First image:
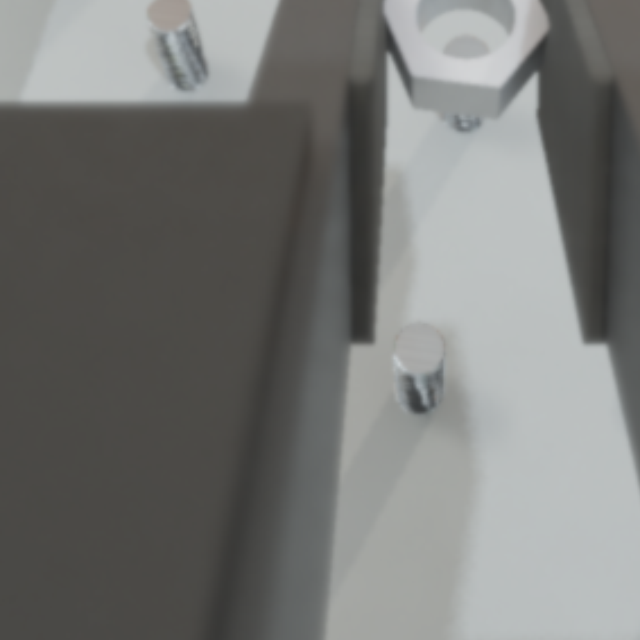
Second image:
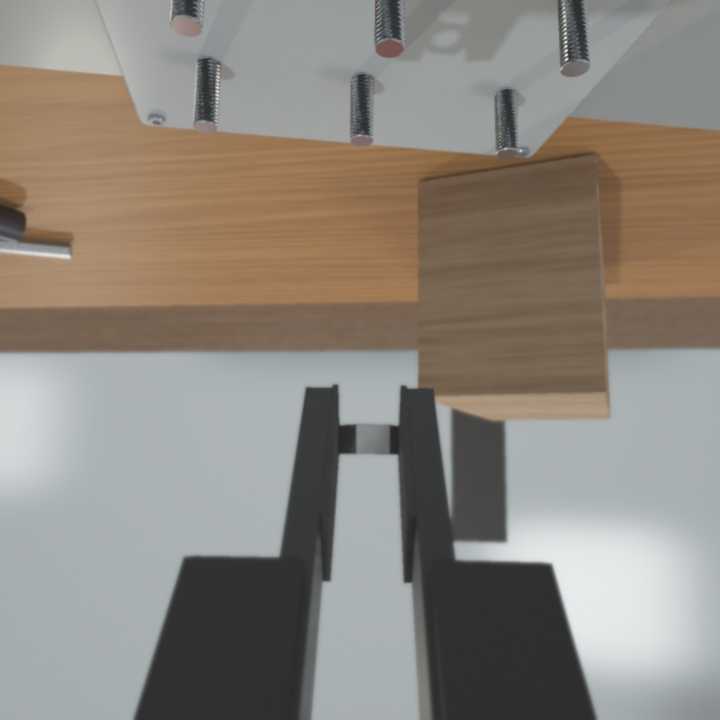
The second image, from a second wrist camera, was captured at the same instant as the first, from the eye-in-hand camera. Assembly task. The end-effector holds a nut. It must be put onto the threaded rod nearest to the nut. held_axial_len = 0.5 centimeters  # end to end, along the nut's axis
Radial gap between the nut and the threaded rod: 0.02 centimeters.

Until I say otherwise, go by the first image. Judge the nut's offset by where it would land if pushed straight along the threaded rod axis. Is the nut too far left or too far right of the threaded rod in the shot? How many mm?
Right, 3 mm

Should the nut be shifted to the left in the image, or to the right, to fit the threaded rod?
It should be shifted to the left.

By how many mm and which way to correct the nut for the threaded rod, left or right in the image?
3 mm left

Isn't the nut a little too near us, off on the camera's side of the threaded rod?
Yes

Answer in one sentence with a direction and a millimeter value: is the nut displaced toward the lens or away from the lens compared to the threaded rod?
It is displaced 1 mm toward the lens.

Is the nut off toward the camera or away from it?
toward
